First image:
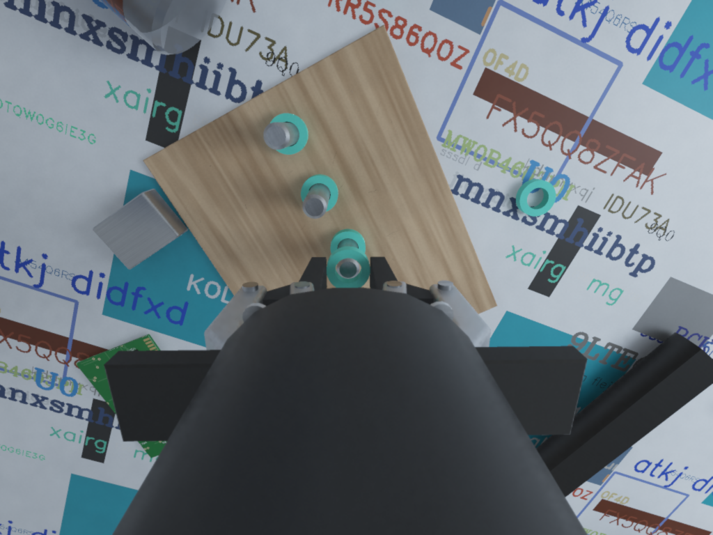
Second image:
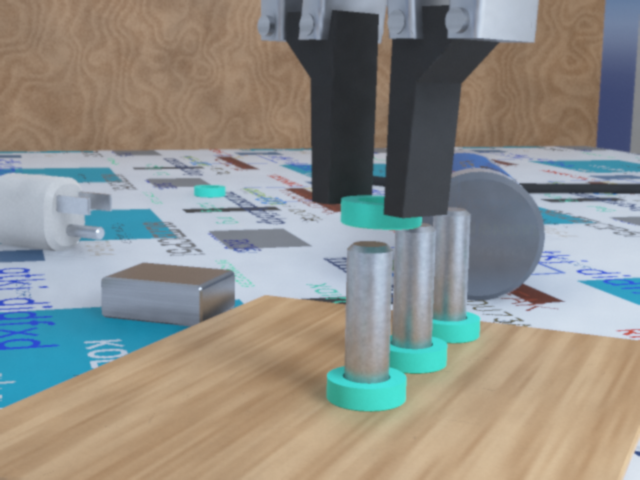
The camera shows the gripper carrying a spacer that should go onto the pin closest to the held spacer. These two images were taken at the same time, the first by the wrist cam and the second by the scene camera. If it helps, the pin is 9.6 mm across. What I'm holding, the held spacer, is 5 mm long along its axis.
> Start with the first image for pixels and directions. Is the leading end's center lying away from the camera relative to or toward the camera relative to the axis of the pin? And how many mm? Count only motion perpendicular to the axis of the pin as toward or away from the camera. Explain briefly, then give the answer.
The first image: leading end at x=348, y=266, pin at x=348, y=269
The second image: leading end at x=380, y=224, pin at x=369, y=243
Let g be the gap along the axis, d the offset away from the first image's camera, and s the offset to the right in the first image
s ≈ 0.1 mm
In the first image it looks -1.3 mm out along the axis: 0.36 g + 0.93 d = -1.3
In the second image it looks 4.2 mm out along the axis: 0.98 g - 0.12 d - 0.13 s = 4.2
Solving: g = 3.9 mm, d = -2.9 mm
Answer: Toward, 2.9 mm

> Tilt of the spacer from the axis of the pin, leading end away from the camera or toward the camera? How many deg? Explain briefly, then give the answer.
Leading end at x=348, y=266
10 mm back along its center line: x=348, y=275
If it were straight, that would be at x=348, y=275
The difference has a component of 0.6 px toward the camera
At about 2.48 px/mm, that's 0.6 / 2.48 = 0.2 mm
Its back end leans asin(0.2 / 10) = 1° that way, so its leading end points away from the camera
Answer: Away, 1°

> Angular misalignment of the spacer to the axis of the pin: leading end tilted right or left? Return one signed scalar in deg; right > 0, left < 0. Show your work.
Leading end at x=348, y=266
10 mm back along its center line: x=348, y=275
If it were straight, that would be at x=348, y=275
The difference has a component of 0.0 px left
At about 2.67 px/mm, that's 0.0 / 2.67 = 0.0 mm
Its back end leans asin(0.0 / 10) = 0° that way
Answer: 0

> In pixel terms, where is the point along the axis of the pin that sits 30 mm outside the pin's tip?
x=348, y=301

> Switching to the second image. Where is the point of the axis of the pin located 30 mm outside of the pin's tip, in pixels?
x=373, y=99

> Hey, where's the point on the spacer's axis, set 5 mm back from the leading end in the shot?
x=381, y=200

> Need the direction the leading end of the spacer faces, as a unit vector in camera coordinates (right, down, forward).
[-0.04, 0.99, 0.16]

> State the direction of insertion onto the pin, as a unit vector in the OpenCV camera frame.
[-0.02, 0.98, 0.17]

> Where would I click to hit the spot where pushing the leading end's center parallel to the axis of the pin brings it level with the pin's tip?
x=380, y=242

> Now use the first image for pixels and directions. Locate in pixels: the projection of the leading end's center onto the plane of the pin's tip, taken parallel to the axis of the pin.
x=348, y=263
